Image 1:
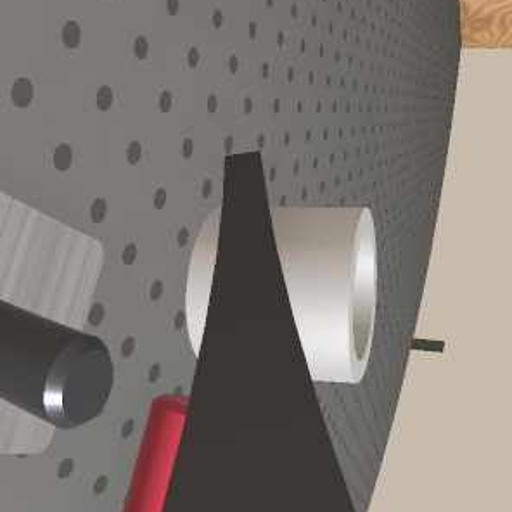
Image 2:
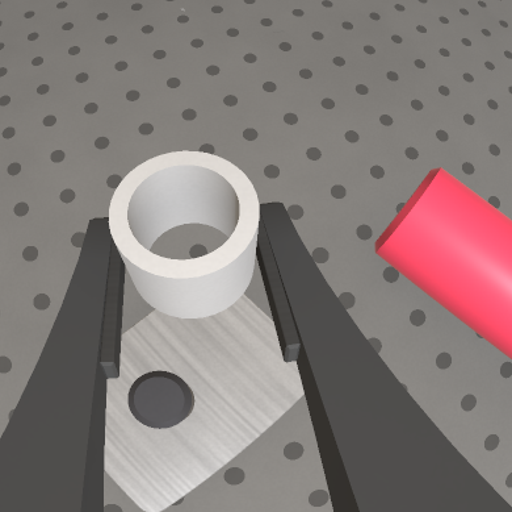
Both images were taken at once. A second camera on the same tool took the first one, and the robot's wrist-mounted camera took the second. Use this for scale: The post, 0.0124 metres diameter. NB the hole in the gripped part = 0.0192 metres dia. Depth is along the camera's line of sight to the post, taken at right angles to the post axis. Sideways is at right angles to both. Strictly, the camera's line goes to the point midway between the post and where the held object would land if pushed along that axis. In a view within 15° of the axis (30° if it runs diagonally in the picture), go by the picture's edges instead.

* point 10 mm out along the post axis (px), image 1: (161,414)
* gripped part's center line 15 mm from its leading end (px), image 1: (317,293)
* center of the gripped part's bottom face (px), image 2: (192,261)
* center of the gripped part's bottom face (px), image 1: (220,286)
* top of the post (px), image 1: (89,386)
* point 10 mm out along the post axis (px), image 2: (153,399)
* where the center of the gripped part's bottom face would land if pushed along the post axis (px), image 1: (210,284)
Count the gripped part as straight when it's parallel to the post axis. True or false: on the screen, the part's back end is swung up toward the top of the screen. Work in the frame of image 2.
True
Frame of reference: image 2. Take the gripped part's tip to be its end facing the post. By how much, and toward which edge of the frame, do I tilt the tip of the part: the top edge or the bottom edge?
7° toward the top edge
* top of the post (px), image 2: (158,399)
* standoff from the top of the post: 1.7 mm
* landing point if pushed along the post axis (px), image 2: (192,264)
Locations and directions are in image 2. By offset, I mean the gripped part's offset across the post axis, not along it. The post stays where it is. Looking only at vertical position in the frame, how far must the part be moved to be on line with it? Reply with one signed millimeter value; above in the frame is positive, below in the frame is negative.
-29.3 mm
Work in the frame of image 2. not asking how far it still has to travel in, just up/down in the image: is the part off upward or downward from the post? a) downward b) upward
b
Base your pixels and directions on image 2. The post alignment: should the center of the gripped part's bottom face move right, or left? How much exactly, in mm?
6.4 mm left
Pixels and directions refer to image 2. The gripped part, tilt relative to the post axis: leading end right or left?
right
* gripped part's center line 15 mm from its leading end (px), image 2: (186,228)
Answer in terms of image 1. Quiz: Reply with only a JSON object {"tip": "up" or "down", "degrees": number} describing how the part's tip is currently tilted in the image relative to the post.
{"tip": "down", "degrees": 7}
